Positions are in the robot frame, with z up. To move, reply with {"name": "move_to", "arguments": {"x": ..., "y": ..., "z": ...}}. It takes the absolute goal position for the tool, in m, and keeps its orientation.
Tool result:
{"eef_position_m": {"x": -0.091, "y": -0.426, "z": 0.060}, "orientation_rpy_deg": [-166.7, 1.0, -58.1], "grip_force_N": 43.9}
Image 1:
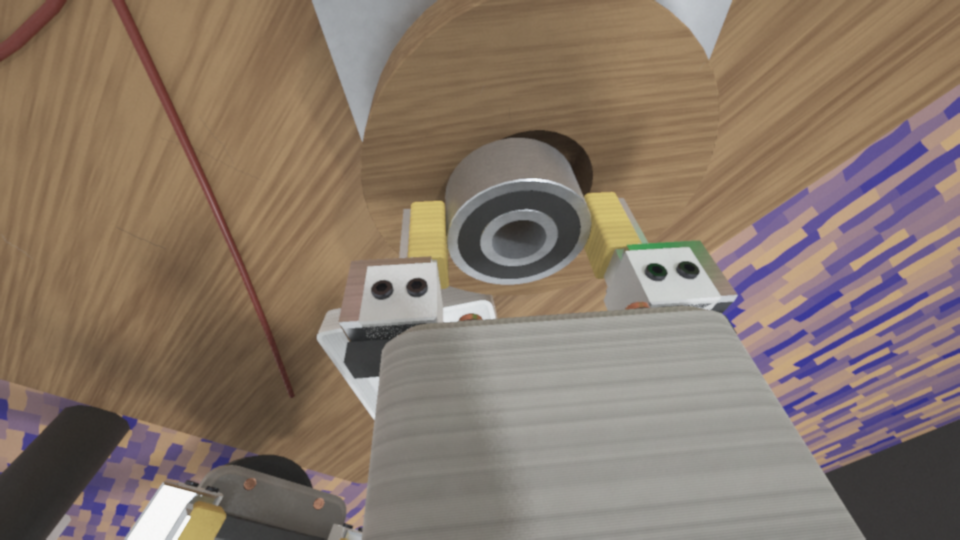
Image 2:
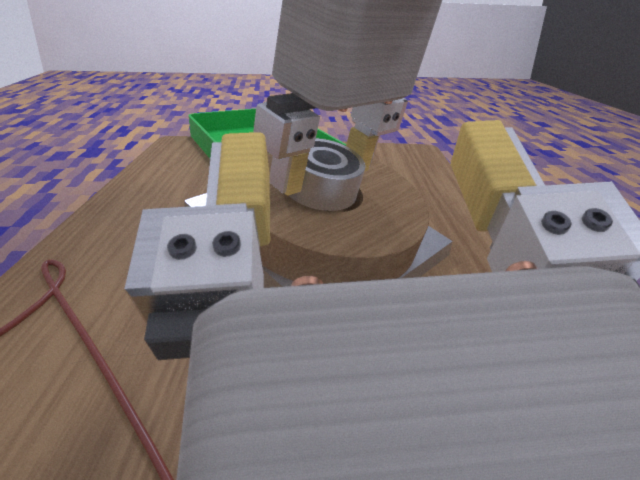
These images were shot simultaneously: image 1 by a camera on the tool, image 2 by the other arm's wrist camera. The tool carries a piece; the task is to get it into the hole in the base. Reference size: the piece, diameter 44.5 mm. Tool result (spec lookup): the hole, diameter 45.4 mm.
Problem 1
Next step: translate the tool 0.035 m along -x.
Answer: {"name": "move_to", "arguments": {"x": -0.126, "y": -0.426, "z": 0.060}}
